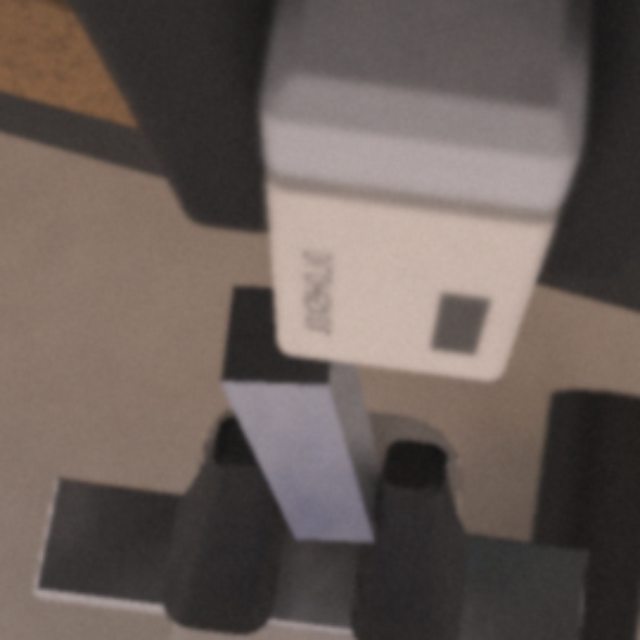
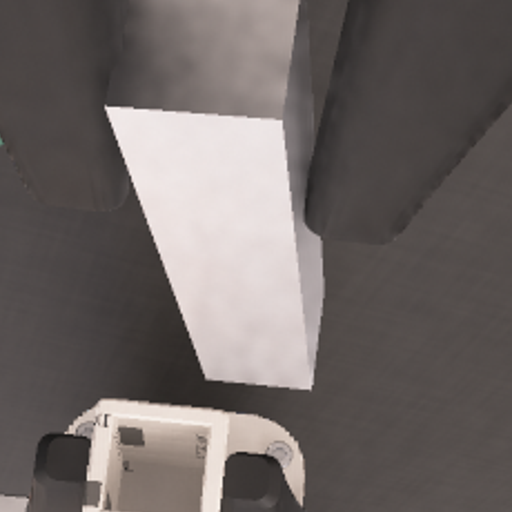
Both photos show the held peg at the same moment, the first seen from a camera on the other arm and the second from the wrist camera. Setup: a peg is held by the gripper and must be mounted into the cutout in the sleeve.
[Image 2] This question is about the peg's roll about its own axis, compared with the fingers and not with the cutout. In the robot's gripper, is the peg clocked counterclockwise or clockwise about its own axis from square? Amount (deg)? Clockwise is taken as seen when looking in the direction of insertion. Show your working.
Across its tip, its midline runs from (213, 329) to (317, 340)
Square in the fingers, that would run from (213, 332) to (318, 338)
So it's rolled about 2° clockwise
So: 2 degrees clockwise

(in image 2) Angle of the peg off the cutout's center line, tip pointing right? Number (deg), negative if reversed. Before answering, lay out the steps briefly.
Tip at (265, 335)
30 mm back along its center line: (233, 175)
If it were straight, that would be at (293, 173)
The difference has a component of 59.4 px left
At about 14.79 px/mm, that's 59.4 / 14.79 = 4.0 mm
Its back end leans asin(4.0 / 30) = 8° that way, so its tip points right
So: +8

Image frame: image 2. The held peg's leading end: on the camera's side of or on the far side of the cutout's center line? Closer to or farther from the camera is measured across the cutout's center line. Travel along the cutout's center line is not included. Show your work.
Image 2: tip at (265, 335), cutout at (156, 466)
Image 1: tip at (279, 334), cutout at (402, 269)
Let g be the gap along the axis, d the offset away from image 2's camera, and s the offset to the right in image 2
s ≈ 10.5 mm
In image 2 it looks 11.0 mm out along the axis: 0.26 g + 0.95 d - 0.15 s = 11.0
In image 1 it looks 7.2 mm out along the axis: 0.48 g - 0.88 d - 0.05 s = 7.2
Solving: g = 26.9 mm, d = 5.9 mm
So: Far side

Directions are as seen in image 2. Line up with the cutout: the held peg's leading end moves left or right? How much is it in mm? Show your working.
Tip at (265, 335), cutout at (156, 466)
Gap along the axis ≈ 27.0 mm
Pushed straight in, it lands at (250, 420)
Its miss has a component of 92.5 px right
Scale that way ≈ 8.85 px/mm
Offset = 92.5 / 8.85 = 10.5 mm
So: 10.5 mm left

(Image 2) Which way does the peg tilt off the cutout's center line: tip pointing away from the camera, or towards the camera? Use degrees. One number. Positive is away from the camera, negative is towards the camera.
0
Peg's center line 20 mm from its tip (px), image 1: (310, 422)
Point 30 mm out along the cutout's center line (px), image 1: (380, 428)
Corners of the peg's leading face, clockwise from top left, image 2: (221, 281), (324, 291), (311, 390), (206, 379)
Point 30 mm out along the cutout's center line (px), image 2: (147, 379)
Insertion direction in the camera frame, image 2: [-0.06, 0.27, 0.96]
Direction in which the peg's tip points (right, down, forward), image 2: [0.07, 0.27, 0.96]
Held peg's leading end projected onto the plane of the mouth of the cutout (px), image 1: (268, 167)

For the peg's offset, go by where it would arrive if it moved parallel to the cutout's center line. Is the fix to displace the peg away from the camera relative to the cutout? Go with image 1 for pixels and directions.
No

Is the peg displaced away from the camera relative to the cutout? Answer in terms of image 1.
Yes

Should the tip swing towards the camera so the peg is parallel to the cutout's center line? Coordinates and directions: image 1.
Yes
